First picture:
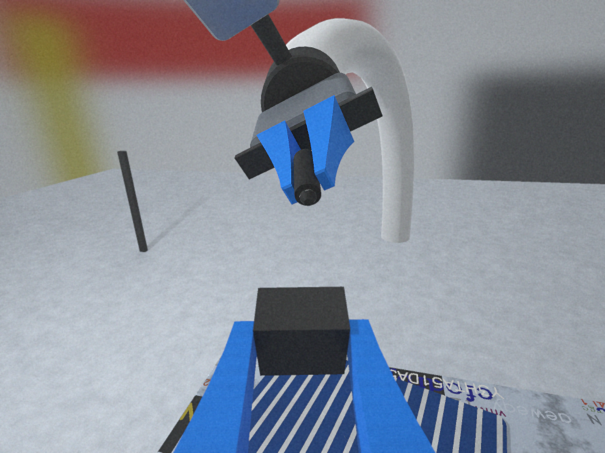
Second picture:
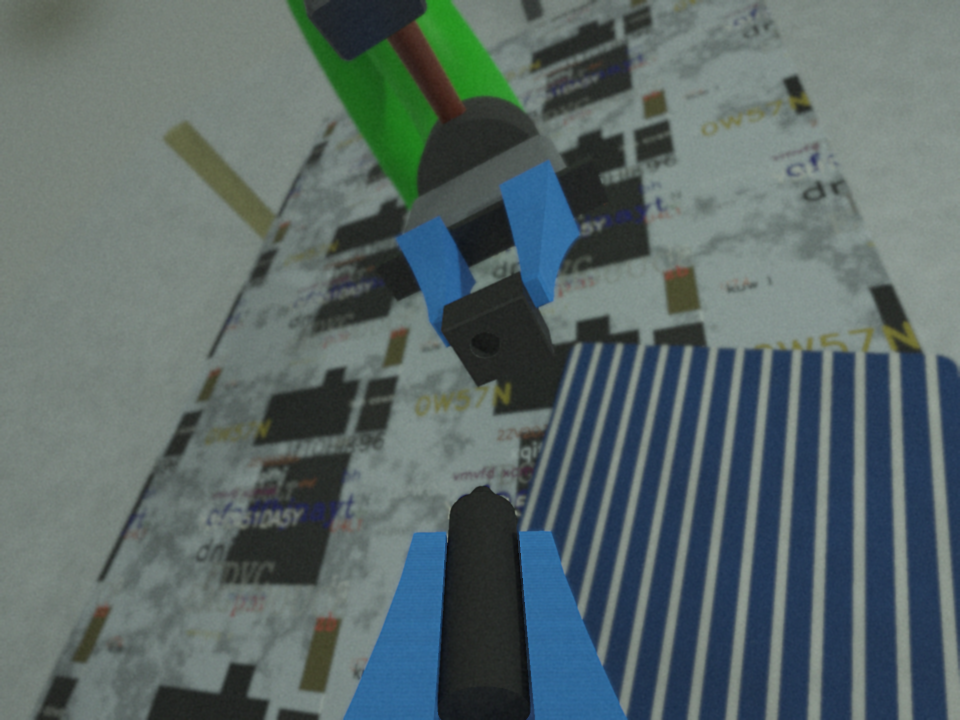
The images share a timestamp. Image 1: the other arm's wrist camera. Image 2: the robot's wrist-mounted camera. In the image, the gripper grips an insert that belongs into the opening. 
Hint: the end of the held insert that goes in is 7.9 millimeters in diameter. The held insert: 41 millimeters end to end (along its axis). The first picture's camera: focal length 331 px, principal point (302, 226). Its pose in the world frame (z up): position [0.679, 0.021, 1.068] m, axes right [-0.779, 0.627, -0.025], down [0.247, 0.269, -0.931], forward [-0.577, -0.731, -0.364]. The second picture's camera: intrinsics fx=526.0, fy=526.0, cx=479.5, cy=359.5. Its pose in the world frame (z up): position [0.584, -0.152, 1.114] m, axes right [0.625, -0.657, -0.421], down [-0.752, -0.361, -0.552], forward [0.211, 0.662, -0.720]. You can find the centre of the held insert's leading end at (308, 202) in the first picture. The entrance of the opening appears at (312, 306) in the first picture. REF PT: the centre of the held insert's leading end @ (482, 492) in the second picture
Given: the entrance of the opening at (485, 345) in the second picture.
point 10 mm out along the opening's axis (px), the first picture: (311, 283)
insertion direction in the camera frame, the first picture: [0.01, 0.61, -0.79]
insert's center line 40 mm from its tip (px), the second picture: (483, 706)
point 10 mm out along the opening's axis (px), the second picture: (485, 364)
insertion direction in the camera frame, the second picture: [0.00, -0.57, 0.82]
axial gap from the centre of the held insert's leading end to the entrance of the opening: 58 mm
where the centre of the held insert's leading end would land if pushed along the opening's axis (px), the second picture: (480, 339)
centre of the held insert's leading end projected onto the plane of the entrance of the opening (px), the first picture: (313, 301)

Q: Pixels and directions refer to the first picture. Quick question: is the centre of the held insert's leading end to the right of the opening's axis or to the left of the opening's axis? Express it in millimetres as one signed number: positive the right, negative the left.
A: 0

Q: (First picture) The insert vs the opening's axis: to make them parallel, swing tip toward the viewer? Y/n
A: yes

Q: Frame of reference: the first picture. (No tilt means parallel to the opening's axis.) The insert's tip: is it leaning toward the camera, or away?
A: away

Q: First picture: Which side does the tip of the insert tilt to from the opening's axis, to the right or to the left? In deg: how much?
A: right, 1 deg

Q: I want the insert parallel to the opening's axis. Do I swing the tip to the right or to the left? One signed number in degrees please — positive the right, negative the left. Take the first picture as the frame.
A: -1

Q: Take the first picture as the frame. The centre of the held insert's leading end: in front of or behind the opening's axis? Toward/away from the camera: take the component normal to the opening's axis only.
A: in front
